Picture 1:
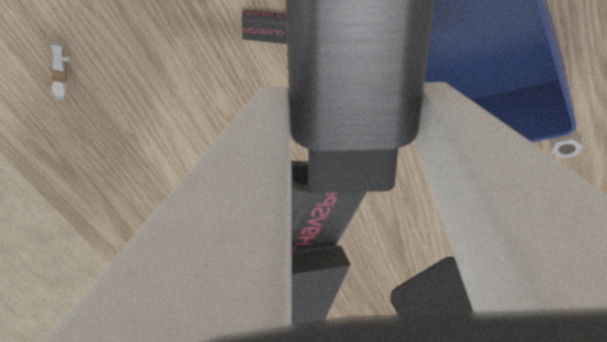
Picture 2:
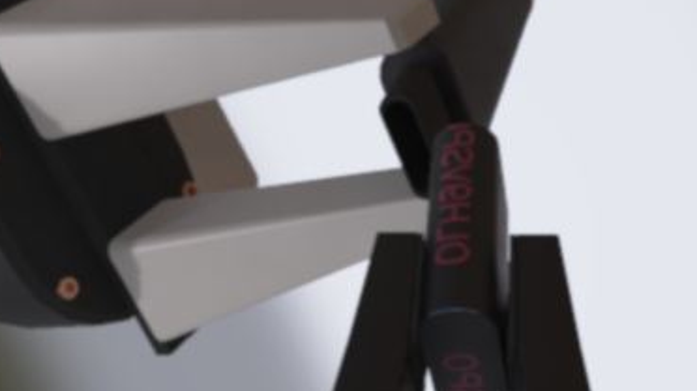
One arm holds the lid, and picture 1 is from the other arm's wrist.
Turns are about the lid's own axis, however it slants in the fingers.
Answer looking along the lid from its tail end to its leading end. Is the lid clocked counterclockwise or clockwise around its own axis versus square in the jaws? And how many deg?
7° counterclockwise

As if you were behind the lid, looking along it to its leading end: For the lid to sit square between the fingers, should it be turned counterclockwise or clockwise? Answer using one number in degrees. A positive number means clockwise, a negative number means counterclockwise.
7
